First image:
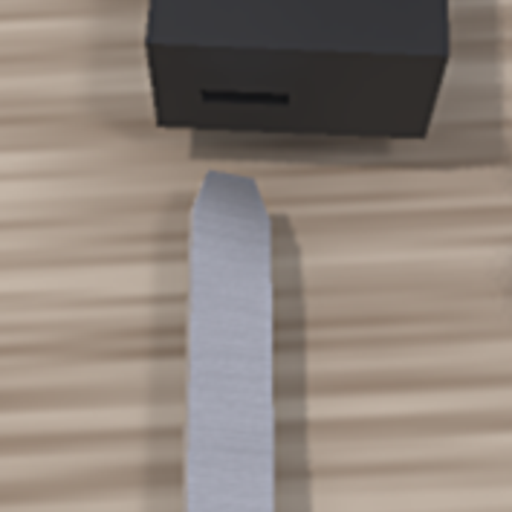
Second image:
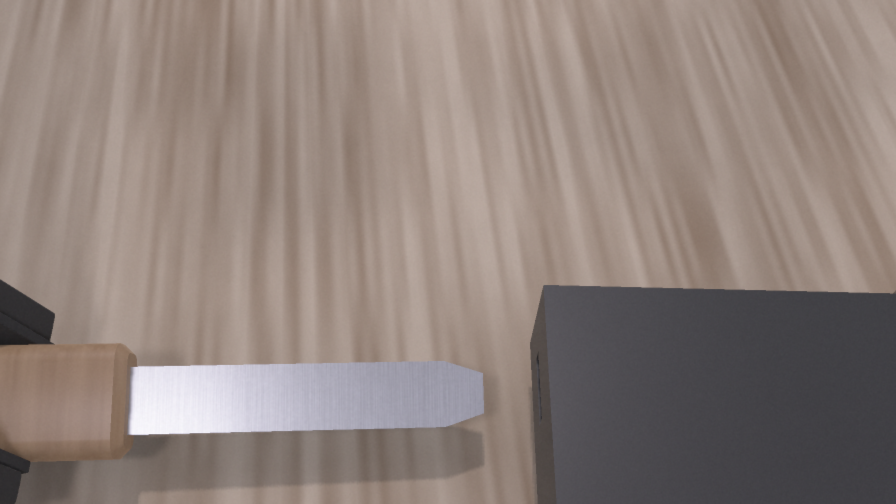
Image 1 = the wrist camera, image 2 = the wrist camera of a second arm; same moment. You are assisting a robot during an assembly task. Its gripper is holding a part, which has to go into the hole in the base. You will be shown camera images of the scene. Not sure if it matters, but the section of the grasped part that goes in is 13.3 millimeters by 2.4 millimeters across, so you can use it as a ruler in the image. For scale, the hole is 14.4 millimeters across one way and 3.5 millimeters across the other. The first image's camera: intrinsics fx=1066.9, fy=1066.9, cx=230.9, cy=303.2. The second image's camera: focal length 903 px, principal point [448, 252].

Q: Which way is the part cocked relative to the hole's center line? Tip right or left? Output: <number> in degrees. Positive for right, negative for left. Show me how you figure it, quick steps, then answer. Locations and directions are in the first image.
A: Tip at [230, 175]
50 mm back along its center line: [228, 468]
If it were straight, that would be at [209, 469]
The difference has a component of 18.7 px right
At about 6.74 px/mm, that's 18.7 / 6.74 = 2.8 mm
Its tail end leans asin(2.8 / 50) = 3° that way, so its tip points left
=> -3
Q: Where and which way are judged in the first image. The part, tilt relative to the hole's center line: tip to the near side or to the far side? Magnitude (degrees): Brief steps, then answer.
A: If it were straight, the part would be seen about 61° from end-on
It's seen about 59° from end-on
Its tail end leans 61 - 59 = 2° to the near side, so its tip points to the far side
=> far side, 2°
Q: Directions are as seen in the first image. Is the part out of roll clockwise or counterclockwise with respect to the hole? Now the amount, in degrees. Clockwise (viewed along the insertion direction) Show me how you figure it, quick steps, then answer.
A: Across its tip, its midline runs from [207, 171] to [253, 180]
Matched to the hole, that would run from [206, 175] to [254, 175]
So it's rolled about 21° clockwise
=> clockwise, 21°
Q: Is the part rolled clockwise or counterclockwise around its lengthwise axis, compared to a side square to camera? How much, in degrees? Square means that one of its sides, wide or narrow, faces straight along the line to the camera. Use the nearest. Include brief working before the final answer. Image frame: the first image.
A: Across its tip, its midline runs from [207, 171] to [253, 180]
Square to the camera, that would run from [205, 175] to [254, 175]
So it's rolled about 20° clockwise
=> clockwise, 20°
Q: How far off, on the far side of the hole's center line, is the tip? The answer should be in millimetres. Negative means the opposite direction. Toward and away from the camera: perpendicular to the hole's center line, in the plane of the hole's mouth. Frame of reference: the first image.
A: +7.4
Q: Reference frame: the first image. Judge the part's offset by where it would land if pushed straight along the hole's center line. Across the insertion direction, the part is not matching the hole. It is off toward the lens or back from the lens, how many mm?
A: Back from the lens, 7.4 mm.
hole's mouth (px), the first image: [245, 98]
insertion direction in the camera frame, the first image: [0.06, -0.92, 0.38]
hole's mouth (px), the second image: [539, 387]
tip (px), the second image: [483, 393]
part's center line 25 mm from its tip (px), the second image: [360, 395]
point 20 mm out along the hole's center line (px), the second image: [437, 385]
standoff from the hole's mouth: 10.5 mm
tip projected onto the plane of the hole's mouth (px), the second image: [534, 394]
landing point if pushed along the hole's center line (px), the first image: [234, 121]
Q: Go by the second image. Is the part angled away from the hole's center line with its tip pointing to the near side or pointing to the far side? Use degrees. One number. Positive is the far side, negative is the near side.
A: +3
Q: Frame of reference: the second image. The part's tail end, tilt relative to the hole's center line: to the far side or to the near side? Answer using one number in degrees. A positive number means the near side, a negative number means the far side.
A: +3
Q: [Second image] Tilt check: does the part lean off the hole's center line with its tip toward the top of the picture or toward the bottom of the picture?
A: up
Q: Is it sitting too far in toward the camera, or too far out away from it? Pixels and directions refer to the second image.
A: Too far out away from it
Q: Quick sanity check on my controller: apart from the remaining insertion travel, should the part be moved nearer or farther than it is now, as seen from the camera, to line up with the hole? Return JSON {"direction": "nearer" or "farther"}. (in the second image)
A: {"direction": "nearer"}
